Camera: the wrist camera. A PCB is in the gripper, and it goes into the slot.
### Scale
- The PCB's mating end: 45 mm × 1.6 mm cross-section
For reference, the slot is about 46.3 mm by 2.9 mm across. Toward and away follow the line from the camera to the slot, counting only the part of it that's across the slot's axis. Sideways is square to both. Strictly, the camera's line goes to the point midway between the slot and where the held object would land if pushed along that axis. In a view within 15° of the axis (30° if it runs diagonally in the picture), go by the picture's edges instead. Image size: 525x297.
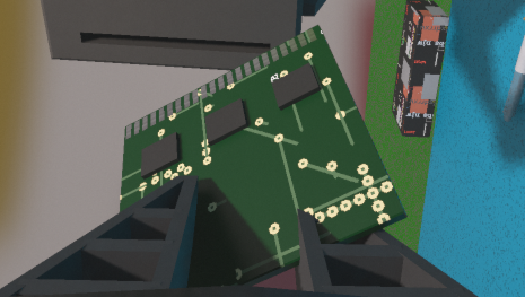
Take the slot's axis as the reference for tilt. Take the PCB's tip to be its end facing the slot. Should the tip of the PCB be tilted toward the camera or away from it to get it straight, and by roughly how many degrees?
Away from the camera, 3°
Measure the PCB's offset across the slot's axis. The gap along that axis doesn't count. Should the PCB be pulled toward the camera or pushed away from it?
pushed
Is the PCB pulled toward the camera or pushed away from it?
pulled
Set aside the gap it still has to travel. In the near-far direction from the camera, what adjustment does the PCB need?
Move it farther from the camera.
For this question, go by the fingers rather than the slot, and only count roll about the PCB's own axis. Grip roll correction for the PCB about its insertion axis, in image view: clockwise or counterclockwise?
clockwise
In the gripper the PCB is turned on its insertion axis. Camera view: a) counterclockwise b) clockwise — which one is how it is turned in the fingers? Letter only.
a
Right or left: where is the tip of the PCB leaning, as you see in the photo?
left
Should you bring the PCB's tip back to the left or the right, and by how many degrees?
The right, 16°
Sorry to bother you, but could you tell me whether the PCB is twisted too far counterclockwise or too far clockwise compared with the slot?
Counterclockwise
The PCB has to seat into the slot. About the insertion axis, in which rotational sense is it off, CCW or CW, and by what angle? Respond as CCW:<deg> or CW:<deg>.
CCW:30
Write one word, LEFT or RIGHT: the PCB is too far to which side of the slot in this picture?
RIGHT
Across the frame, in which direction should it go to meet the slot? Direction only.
left
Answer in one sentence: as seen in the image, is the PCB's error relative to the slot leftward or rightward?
Its error is rightward.
